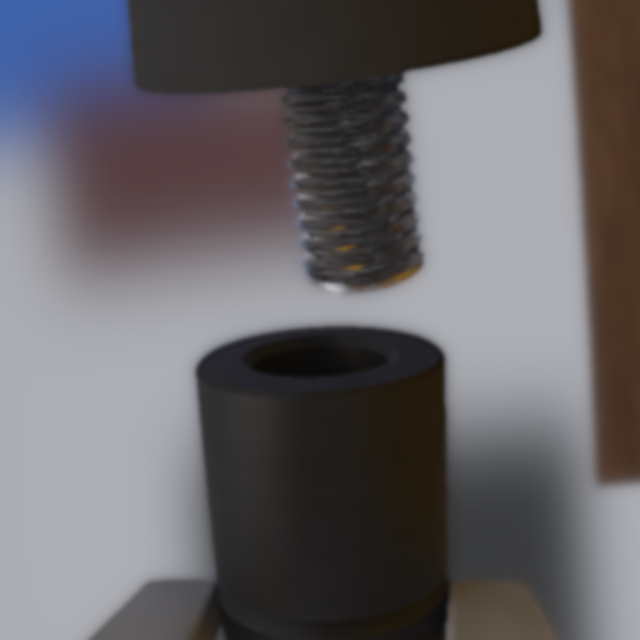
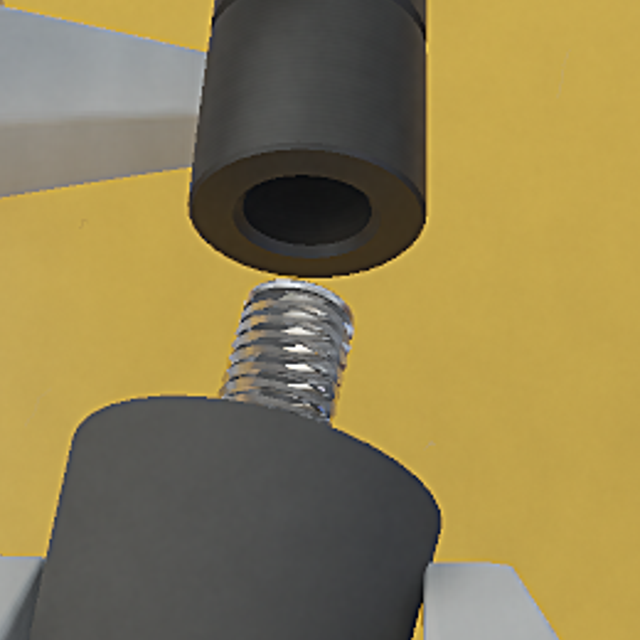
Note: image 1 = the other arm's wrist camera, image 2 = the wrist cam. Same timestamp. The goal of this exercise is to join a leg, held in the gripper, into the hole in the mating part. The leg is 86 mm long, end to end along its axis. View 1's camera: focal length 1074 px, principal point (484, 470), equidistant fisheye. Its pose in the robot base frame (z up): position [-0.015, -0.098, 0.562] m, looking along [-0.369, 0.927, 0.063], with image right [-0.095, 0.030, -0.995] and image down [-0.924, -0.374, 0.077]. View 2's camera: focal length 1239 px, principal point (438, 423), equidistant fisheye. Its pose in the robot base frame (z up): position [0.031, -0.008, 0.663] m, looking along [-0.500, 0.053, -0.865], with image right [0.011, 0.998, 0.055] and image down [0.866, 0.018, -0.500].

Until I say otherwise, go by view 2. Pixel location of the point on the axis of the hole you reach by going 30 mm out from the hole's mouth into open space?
(290, 550)

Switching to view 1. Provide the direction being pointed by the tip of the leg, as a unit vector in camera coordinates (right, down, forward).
[0.08, 0.85, 0.52]

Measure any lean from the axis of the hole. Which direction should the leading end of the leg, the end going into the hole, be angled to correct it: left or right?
left

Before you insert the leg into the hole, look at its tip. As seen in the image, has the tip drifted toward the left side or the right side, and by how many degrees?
The right side, 6 degrees

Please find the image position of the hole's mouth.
(319, 354)

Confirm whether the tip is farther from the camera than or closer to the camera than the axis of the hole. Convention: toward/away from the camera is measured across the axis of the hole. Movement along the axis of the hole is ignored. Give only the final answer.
Closer

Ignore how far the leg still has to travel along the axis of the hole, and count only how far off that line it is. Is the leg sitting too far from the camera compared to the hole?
No

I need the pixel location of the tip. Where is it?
(365, 272)

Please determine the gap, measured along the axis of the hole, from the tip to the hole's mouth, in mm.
7

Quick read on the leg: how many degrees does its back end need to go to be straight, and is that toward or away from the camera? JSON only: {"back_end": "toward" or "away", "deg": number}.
{"back_end": "away", "deg": 9}

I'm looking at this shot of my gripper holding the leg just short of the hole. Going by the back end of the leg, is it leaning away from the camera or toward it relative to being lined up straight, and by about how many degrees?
Toward the camera, 9°

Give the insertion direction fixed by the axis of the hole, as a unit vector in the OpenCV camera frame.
[0.00, 0.93, 0.37]

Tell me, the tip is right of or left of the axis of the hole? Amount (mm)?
4 mm right

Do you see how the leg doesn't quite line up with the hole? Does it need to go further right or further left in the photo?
It needs to go further left.

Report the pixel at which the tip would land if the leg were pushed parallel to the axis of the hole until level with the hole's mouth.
(367, 355)

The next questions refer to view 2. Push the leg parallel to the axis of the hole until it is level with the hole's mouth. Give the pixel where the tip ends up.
(304, 243)

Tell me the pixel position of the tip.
(300, 310)

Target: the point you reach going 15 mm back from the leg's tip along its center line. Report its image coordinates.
(262, 462)

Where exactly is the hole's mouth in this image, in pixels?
(306, 218)

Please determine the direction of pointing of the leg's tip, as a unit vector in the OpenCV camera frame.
[0.15, -0.86, 0.48]

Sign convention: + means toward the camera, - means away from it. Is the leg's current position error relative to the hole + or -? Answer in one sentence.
The error is -.
